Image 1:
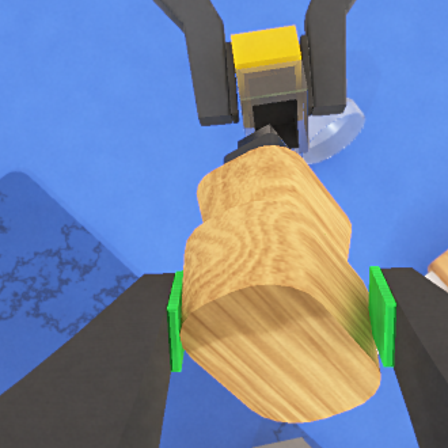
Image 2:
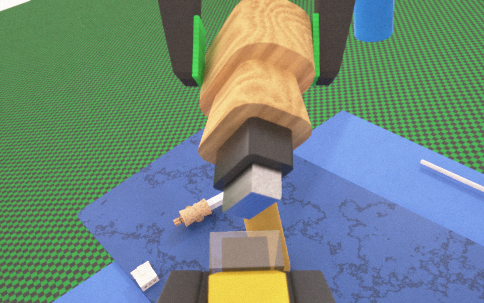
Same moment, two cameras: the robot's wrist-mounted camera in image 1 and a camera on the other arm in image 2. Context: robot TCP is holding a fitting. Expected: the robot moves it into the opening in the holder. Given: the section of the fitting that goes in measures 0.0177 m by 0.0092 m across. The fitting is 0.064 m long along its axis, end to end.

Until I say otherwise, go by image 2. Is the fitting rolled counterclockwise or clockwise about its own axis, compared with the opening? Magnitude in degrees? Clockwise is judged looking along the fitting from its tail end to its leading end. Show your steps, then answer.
Across its leading end, its midline runs from (236, 203) to (263, 210)
Matched to the opening, that would run from (234, 206) to (266, 207)
So it's rolled about 27° counterclockwise
Answer: Counterclockwise, 27°

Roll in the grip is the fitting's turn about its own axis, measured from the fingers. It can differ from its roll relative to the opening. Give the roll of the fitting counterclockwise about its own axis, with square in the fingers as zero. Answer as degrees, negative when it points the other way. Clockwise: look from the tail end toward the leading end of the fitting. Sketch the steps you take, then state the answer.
Across its leading end, its midline runs from (236, 203) to (263, 210)
Square in the fingers, that would run from (234, 206) to (266, 206)
So it's rolled about 32° counterclockwise
Answer: +32

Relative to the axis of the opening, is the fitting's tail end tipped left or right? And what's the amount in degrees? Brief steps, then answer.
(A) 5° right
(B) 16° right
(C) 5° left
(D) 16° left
Leading end at (250, 206)
50 mm back along its center line: (254, 73)
If it were straight, that would be at (242, 99)
The difference has a component of 13.0 px right
At about 2.78 px/mm, that's 13.0 / 2.78 = 4.7 mm
Its tail end leans asin(4.7 / 50) = 5° that way, so its leading end points left
Answer: A

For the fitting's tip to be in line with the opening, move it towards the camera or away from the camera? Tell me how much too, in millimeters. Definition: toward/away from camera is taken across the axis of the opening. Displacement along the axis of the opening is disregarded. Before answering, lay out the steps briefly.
Image 2: leading end at (250, 206), opening at (243, 258)
Image 1: leading end at (272, 155), opening at (276, 127)
Let g be the gap along the axis, d the offset away from image 2's camera, and s the offset to the right in image 2
s ≈ 2.7 mm
In image 2 it looks 13.8 mm out along the axis: 0.86 g - 0.52 d + 0.01 s = 13.8
In image 1 it looks 6.4 mm out along the axis: 0.78 g + 0.63 d - 0.07 s = 6.4
Solving: g = 12.8 mm, d = -5.4 mm
Answer: Away, 5.4 mm

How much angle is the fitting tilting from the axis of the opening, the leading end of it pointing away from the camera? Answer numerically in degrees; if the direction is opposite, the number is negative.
+14
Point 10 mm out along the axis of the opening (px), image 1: (281, 158)
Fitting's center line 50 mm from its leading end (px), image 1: (280, 307)
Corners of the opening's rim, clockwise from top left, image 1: (252, 105), (296, 99), (299, 147), (258, 153)
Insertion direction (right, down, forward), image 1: [-0.11, -0.87, 0.48]
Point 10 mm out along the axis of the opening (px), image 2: (241, 227)
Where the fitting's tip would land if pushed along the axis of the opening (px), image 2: (253, 246)
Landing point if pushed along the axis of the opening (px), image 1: (266, 115)
